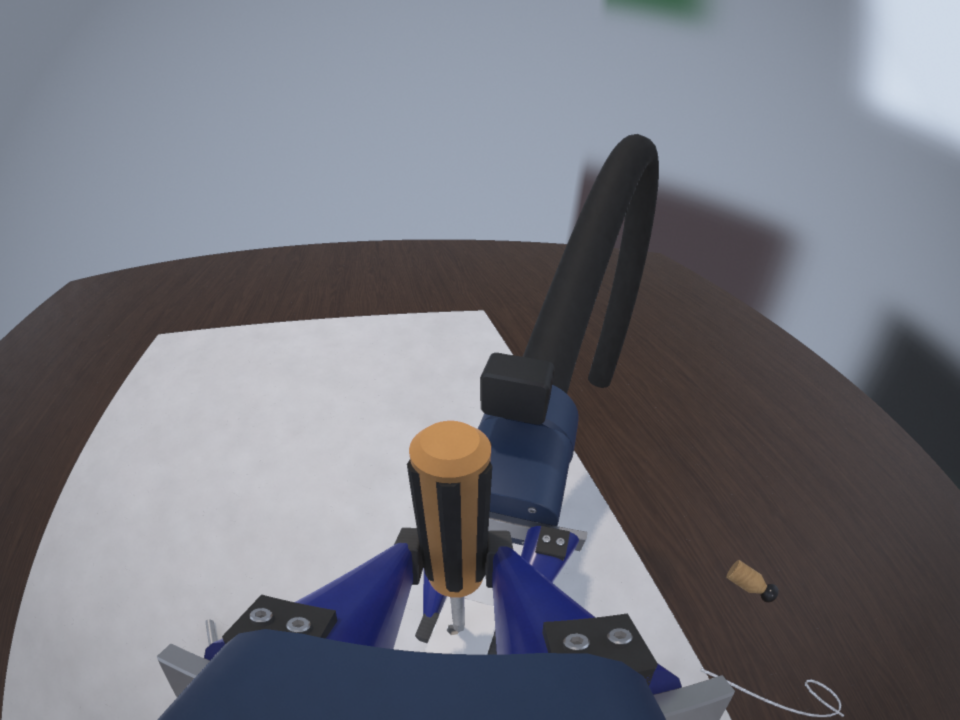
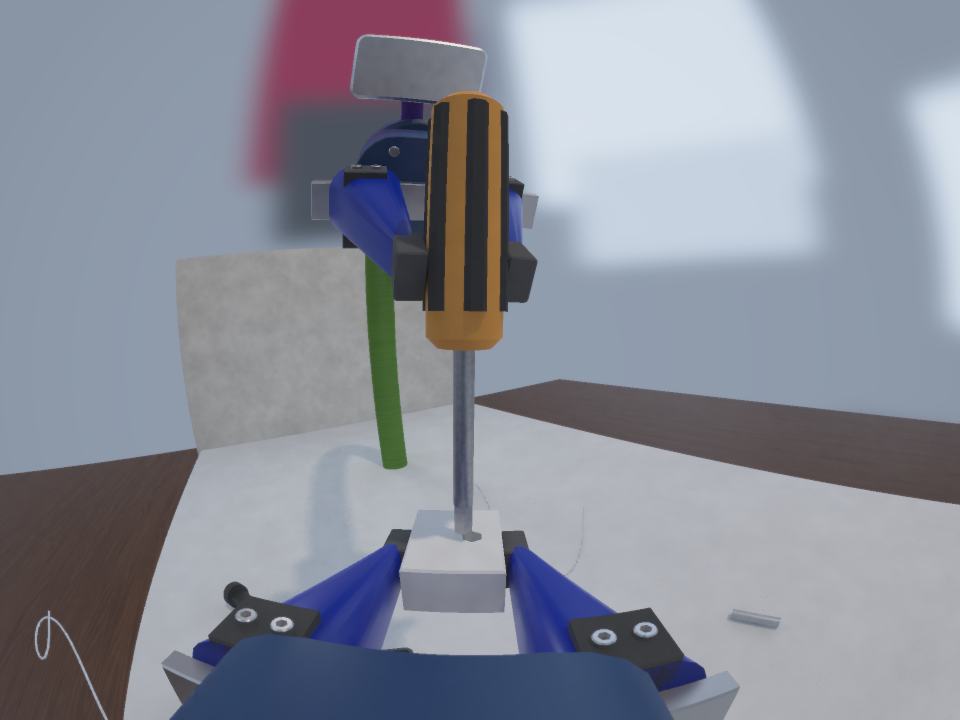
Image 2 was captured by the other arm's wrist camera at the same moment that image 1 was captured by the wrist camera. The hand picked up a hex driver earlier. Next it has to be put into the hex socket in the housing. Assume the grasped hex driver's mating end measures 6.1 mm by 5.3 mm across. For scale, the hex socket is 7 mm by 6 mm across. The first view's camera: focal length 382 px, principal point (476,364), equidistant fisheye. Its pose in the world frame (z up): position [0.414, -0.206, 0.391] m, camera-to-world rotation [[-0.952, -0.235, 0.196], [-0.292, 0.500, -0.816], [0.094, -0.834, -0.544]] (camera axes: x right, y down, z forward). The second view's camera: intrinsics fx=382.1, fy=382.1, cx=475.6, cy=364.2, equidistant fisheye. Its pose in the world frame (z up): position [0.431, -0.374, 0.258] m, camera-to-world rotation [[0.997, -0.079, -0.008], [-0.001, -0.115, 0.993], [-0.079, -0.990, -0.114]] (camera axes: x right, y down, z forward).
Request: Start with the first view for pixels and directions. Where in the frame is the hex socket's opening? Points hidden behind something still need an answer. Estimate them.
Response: (453,629)
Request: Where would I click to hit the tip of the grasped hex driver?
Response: (459,627)
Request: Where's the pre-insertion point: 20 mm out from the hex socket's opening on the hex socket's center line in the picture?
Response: (451,617)
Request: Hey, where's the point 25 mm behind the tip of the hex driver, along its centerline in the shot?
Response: (458,608)
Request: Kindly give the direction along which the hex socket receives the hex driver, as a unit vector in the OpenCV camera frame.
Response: [-0.01, 0.84, 0.54]
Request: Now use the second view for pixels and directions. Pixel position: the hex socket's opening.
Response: (471,536)
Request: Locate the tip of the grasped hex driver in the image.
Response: (463,530)
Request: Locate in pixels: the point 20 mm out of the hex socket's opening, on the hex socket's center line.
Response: (471,480)
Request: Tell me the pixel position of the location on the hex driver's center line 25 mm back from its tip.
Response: (463,458)
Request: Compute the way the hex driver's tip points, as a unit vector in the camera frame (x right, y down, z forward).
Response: [-0.01, 0.99, 0.14]
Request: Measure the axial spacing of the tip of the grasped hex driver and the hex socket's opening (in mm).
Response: 2.9
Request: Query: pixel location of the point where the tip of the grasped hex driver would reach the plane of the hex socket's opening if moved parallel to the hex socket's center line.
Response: (463,538)
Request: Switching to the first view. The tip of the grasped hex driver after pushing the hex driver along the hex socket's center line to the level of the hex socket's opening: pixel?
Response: (459,628)
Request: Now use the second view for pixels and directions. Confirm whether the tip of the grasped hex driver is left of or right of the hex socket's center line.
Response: Left
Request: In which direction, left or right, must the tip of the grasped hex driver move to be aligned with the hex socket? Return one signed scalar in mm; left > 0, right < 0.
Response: -2.8
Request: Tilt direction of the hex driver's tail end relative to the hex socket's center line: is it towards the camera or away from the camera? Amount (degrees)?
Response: 3 deg towards
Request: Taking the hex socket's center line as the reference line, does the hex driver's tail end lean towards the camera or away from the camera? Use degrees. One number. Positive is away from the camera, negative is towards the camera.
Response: -3
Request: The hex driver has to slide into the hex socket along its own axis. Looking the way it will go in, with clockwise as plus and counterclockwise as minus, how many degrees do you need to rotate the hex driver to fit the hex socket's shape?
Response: +9°
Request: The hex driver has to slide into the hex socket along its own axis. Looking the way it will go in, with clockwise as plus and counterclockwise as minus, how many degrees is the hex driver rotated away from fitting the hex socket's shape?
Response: -9°
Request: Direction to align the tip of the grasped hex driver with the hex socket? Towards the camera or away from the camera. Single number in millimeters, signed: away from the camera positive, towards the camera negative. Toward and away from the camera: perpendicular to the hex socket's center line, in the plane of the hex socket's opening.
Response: 1.2
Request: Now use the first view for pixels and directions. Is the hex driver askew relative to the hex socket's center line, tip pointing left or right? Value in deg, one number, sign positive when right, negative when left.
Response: 0
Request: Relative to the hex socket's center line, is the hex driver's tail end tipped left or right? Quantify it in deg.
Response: 0 deg
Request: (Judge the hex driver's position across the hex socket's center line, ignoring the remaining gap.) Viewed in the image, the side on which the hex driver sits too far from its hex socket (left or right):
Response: Right
